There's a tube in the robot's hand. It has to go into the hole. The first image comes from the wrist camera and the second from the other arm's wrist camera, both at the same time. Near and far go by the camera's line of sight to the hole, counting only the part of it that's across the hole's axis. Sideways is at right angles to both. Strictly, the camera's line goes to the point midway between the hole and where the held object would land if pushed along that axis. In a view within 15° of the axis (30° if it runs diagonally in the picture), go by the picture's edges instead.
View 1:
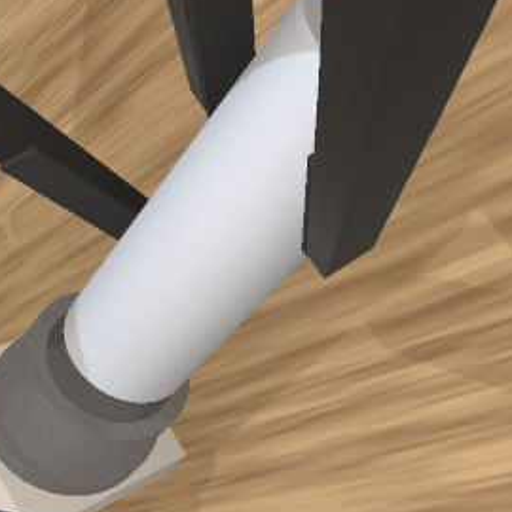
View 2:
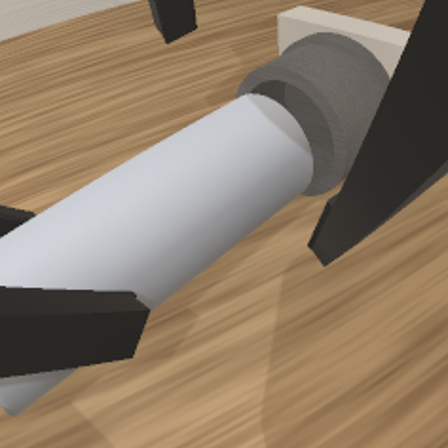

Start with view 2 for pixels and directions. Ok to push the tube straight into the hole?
Yes. It's lined up and straight, so slide it straight in.

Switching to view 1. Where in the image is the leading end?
(129, 342)

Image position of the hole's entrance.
(113, 361)

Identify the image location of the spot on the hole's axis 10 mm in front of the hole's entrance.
(132, 339)

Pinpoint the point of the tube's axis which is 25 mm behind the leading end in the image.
(181, 281)

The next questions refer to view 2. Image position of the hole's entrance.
(287, 133)

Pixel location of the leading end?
(267, 146)

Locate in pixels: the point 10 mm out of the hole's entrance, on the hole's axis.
(264, 149)

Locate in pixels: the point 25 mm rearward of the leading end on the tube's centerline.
(201, 191)

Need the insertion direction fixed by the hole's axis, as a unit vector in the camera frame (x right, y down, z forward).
[0.62, -0.47, 0.63]

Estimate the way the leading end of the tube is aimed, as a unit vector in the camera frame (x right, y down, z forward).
[0.63, -0.46, 0.63]

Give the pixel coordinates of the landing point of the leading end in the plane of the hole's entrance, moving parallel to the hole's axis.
(287, 133)

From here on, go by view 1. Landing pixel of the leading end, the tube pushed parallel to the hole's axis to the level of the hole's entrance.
(113, 361)

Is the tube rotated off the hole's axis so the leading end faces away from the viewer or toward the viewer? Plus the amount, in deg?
0°
